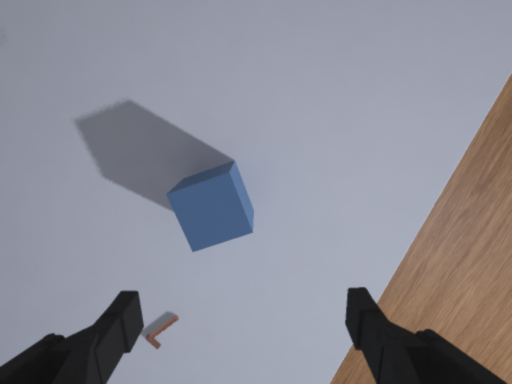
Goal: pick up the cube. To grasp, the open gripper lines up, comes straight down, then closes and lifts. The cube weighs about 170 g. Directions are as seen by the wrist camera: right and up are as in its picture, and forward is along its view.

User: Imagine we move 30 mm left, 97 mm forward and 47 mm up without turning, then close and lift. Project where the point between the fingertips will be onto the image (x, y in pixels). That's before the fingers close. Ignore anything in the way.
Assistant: (213, 208)

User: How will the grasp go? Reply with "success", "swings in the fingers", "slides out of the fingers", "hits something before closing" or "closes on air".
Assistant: success

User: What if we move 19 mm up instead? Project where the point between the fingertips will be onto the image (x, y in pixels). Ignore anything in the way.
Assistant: (243, 271)

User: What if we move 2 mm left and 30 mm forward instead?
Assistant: (243, 288)

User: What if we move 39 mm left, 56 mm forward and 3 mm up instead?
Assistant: (192, 271)

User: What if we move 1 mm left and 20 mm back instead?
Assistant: (238, 325)

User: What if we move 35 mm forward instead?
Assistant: (245, 286)

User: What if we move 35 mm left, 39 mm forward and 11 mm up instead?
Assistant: (193, 266)

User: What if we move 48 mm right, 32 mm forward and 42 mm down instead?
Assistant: (321, 353)
